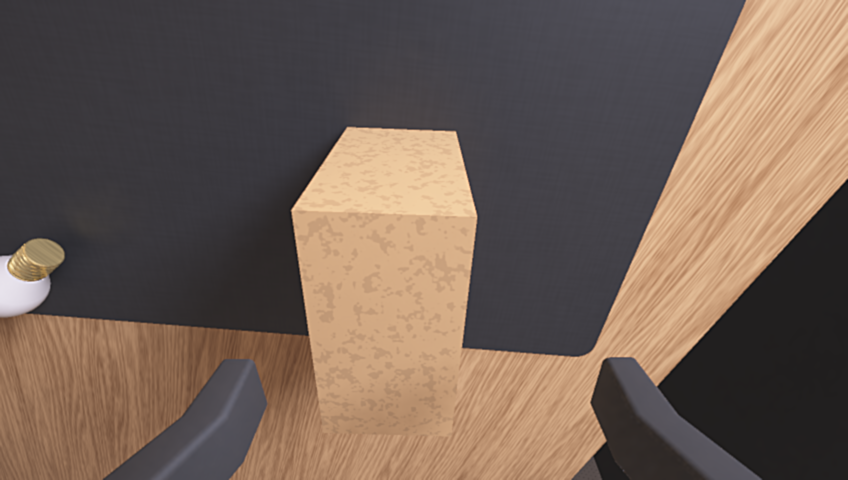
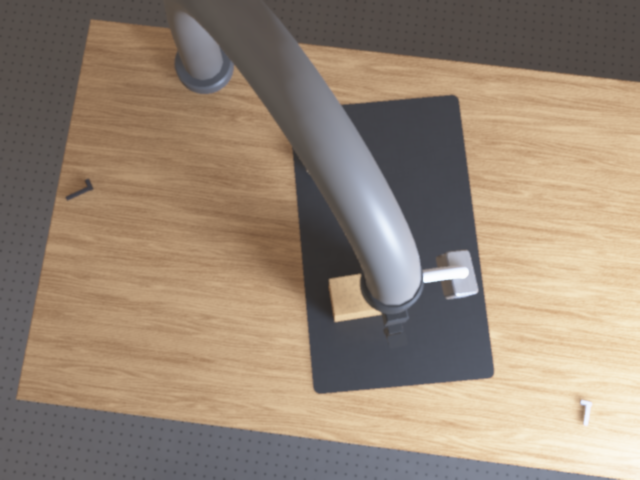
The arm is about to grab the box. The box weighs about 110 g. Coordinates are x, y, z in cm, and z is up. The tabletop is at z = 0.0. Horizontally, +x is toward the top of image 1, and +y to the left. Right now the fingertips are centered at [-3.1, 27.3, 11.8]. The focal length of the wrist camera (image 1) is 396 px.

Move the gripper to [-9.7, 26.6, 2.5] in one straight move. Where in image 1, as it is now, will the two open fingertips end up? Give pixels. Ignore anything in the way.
[362, 327] and [517, 326]

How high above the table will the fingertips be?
2.5 cm

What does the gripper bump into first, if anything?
The box

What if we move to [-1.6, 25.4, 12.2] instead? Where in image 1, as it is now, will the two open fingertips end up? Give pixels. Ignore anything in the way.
[327, 354] and [704, 353]

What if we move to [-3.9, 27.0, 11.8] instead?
[278, 406] and [599, 404]

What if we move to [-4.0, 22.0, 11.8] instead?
[471, 409] and [792, 408]
